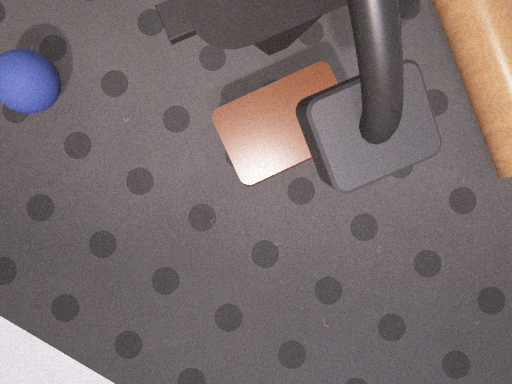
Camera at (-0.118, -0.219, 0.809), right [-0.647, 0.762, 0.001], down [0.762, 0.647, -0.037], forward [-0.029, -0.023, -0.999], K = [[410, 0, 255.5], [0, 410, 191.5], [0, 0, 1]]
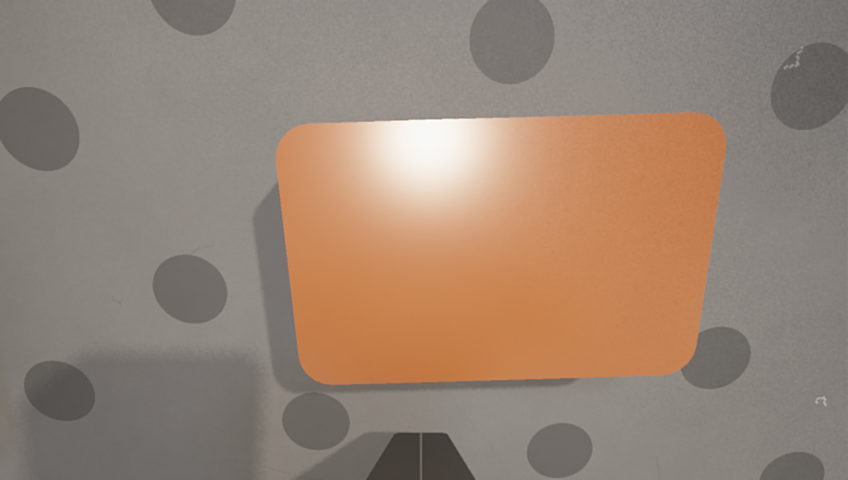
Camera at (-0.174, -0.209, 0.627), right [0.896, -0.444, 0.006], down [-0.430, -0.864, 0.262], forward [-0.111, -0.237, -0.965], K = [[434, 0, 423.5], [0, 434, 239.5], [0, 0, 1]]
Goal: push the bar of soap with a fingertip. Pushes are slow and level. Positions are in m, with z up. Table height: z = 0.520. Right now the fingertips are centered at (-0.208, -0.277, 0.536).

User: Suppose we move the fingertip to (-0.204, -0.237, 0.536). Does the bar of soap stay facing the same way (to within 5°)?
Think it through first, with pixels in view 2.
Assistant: The push goes from (420, 438) to (359, 295).
In view 2, it goes mostly up.
The center of mass is at (489, 243). Projected to the push's height, it's at (492, 247).
The push's line passes left of the center of mass.
Pushing up, left of the center of mass, turns it clockwise.
Answer: No.

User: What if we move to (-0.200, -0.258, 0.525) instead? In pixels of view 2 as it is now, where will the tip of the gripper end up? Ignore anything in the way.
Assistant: (417, 341)

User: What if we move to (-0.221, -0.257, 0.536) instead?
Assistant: (337, 394)
